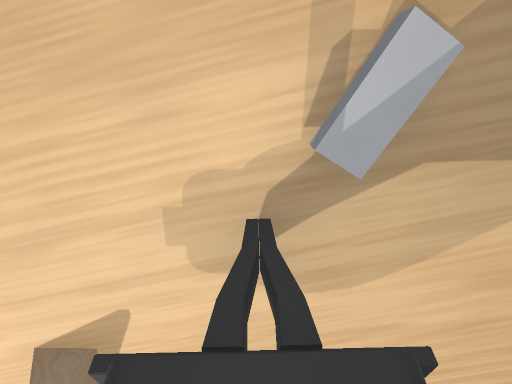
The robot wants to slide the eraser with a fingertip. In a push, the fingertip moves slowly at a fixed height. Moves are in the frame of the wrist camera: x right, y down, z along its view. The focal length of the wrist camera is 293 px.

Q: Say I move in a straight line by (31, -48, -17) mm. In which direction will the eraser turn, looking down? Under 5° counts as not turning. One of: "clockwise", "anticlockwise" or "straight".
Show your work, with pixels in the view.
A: The push goes from (258, 231) to (331, 126).
In the view, it goes mostly up.
The center of mass is at (378, 100).
The push's line passes left of the center of mass.
Pushing up, left of the center of mass, turns it clockwise.
Answer: clockwise

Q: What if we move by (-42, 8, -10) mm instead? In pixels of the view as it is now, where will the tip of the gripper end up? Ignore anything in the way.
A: (166, 253)

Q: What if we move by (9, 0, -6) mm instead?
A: (278, 233)

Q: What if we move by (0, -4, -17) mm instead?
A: (259, 226)

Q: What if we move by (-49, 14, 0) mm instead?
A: (158, 260)
